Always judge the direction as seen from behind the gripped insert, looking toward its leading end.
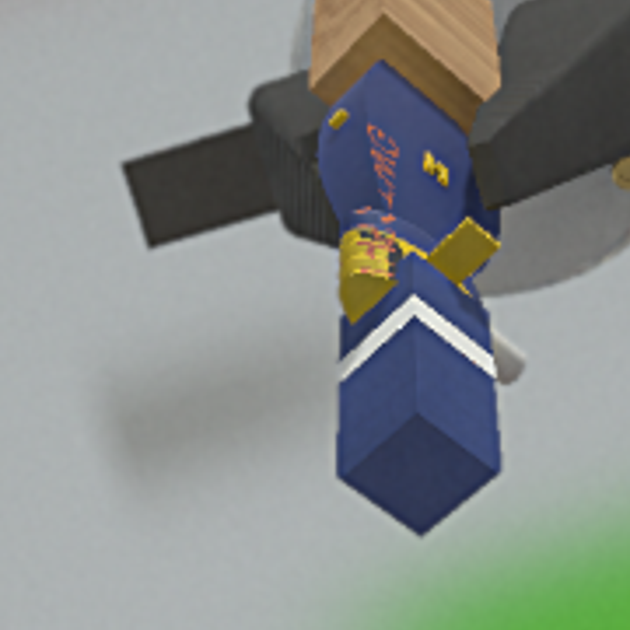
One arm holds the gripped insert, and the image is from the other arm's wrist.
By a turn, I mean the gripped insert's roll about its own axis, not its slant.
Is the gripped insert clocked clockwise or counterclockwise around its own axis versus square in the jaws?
Clockwise
